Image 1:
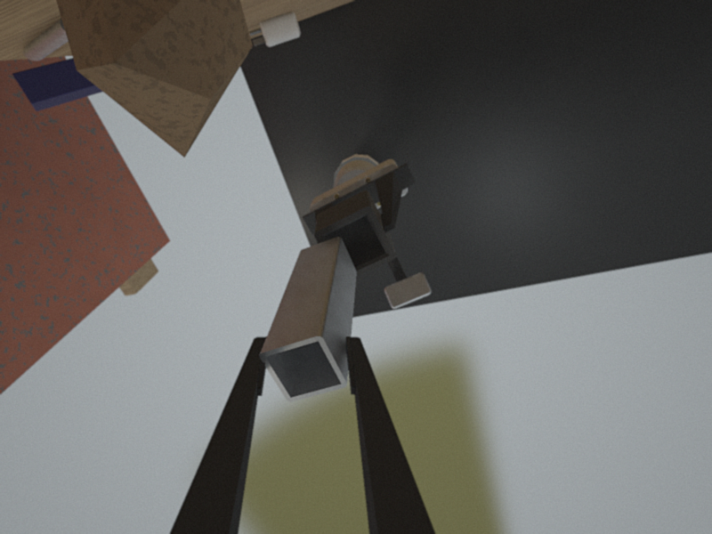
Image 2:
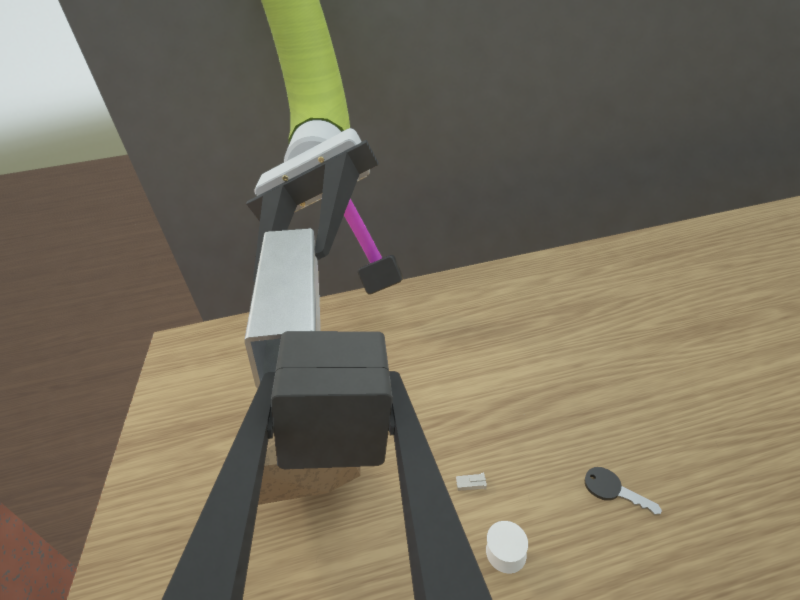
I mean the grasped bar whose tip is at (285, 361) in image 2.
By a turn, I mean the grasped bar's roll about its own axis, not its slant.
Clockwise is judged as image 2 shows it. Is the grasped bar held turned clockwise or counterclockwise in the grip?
clockwise

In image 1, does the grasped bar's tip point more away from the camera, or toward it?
away

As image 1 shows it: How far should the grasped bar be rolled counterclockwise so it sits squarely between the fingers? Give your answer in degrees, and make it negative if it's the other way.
-25.8
